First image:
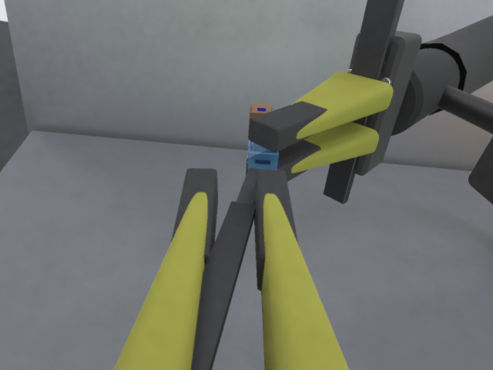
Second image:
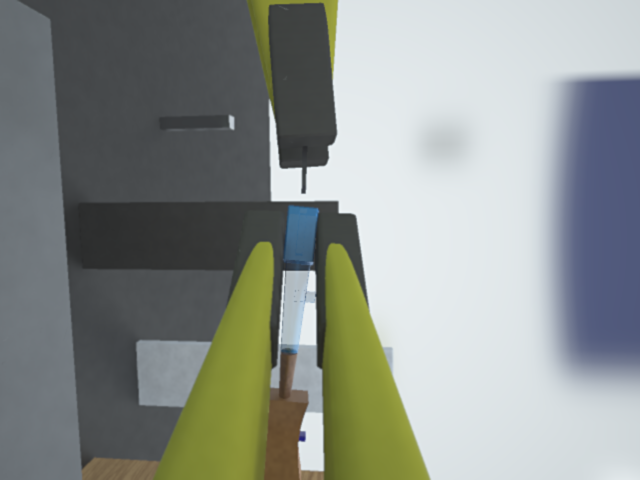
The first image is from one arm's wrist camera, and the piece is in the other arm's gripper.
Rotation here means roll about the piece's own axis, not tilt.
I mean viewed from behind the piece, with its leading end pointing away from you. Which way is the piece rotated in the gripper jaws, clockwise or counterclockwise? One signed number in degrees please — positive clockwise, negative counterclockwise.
0
